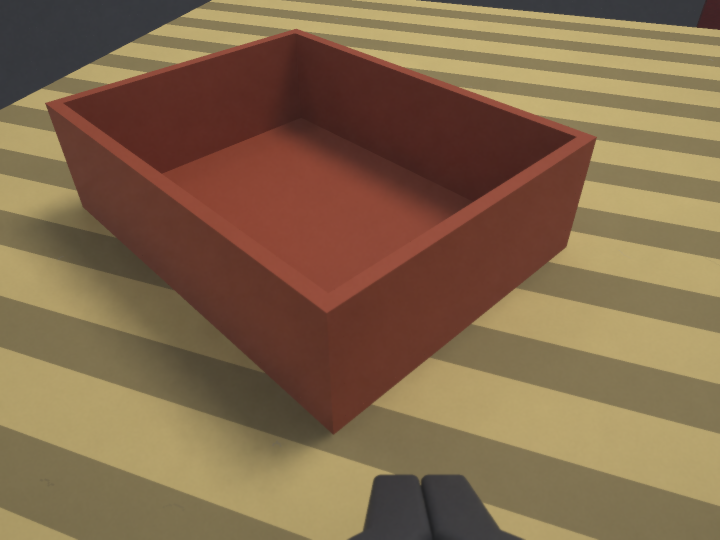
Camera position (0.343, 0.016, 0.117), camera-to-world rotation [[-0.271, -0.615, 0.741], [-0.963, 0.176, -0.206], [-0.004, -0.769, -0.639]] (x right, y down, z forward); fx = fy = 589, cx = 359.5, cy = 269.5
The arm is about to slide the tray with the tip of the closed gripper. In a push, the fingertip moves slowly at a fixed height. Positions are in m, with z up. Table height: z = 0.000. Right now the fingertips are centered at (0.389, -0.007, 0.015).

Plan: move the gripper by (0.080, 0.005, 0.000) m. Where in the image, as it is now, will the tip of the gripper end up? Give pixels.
(301, 264)

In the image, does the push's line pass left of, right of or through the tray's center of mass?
Left of it

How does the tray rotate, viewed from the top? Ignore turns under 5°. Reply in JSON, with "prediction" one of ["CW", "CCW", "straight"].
{"prediction": "CW"}

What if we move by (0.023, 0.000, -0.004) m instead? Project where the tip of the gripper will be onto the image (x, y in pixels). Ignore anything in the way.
(380, 437)
